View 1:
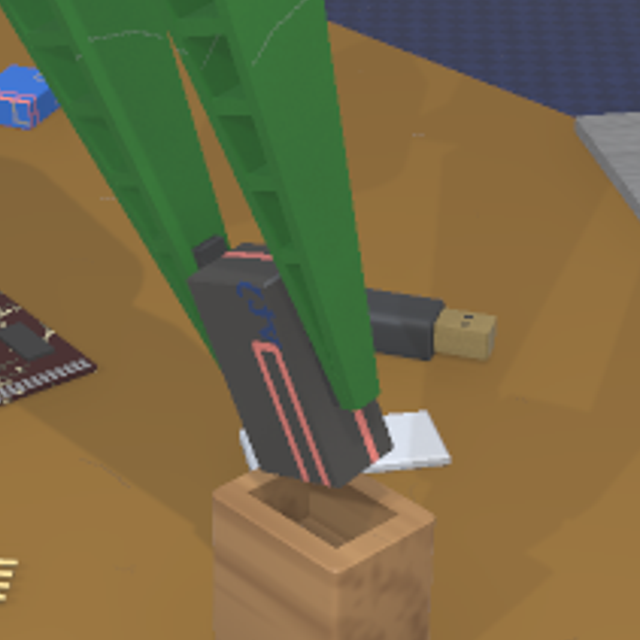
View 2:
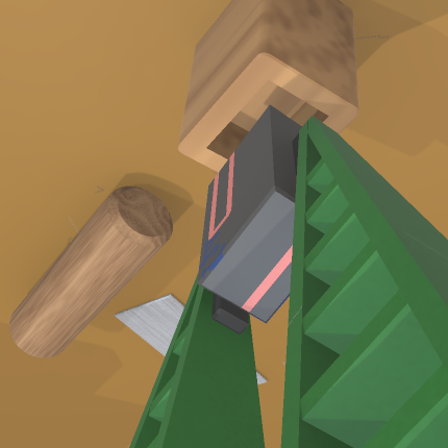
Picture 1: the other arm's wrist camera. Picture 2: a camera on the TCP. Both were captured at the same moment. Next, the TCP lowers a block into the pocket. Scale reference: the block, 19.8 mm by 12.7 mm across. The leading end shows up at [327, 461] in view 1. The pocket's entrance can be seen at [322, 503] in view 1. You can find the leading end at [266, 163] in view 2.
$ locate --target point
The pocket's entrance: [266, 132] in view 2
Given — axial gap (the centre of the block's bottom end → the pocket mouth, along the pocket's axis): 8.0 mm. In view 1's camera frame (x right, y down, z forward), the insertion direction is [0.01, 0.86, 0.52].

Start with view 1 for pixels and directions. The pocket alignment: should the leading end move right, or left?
Left

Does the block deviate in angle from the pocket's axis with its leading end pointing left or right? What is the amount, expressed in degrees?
20° right

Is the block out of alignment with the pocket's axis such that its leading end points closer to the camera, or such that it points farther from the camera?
Closer

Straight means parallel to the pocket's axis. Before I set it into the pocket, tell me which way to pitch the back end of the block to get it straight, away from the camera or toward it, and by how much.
Toward the camera by 7°
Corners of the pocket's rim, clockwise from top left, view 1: [246, 492], [309, 460], [399, 514], [336, 548]
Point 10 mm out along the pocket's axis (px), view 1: [323, 452]
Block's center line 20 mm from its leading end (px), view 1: [286, 353]
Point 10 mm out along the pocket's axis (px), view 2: [264, 167]
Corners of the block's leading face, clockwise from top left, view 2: [270, 107], [321, 141], [262, 215], [212, 184]
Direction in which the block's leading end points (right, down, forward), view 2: [-0.06, -0.43, 0.90]
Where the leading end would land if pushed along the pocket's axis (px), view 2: [268, 134]
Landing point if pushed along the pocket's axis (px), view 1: [326, 502]
